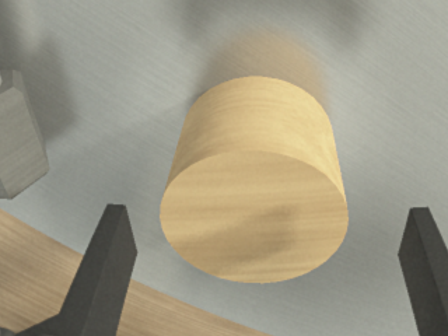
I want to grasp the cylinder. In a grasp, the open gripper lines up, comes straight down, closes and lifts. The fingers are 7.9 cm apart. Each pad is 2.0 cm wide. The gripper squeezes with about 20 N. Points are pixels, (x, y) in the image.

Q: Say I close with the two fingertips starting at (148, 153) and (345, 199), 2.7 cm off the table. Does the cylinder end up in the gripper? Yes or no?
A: Yes
